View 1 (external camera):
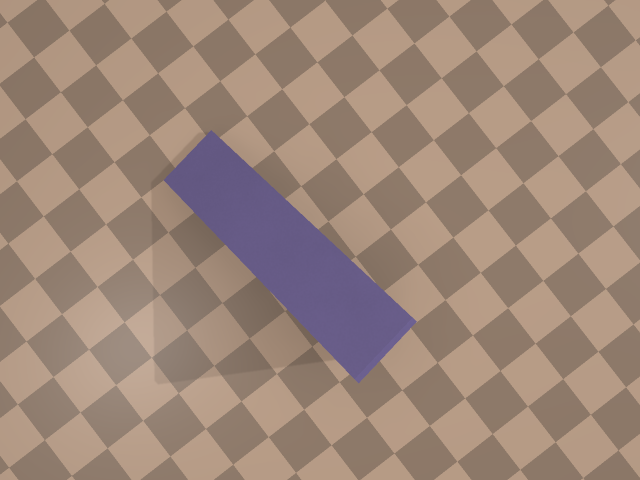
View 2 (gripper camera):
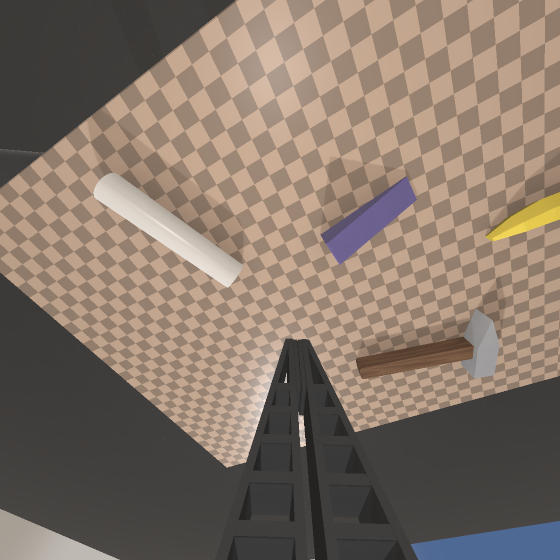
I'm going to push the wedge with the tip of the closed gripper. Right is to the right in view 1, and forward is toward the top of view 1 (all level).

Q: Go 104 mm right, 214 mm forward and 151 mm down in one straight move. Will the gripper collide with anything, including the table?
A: No.
